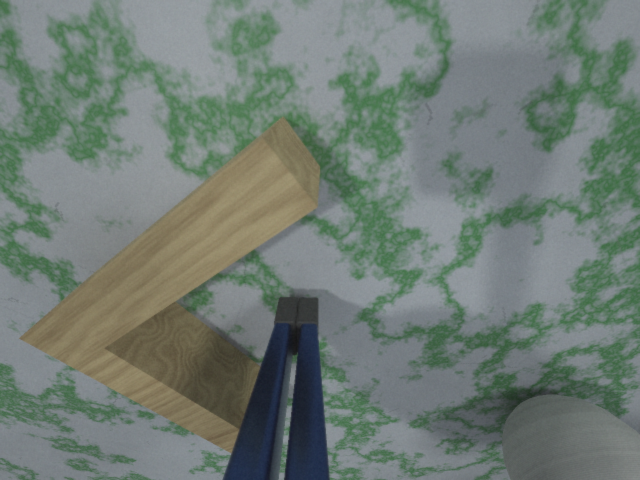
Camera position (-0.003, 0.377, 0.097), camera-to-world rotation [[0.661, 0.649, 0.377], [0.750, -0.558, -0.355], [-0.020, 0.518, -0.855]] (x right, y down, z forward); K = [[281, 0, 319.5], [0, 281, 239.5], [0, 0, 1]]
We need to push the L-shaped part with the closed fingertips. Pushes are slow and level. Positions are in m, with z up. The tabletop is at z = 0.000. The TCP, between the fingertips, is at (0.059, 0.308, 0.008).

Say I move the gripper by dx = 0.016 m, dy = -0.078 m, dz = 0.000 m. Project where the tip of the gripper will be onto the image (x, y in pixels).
(219, 393)

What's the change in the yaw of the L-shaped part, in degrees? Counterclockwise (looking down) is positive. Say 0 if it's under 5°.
-24

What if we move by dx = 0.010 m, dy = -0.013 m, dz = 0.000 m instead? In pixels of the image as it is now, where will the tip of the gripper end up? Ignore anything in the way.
(293, 338)

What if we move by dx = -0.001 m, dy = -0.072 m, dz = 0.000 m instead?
(199, 375)

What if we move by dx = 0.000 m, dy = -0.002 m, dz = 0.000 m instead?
(296, 315)
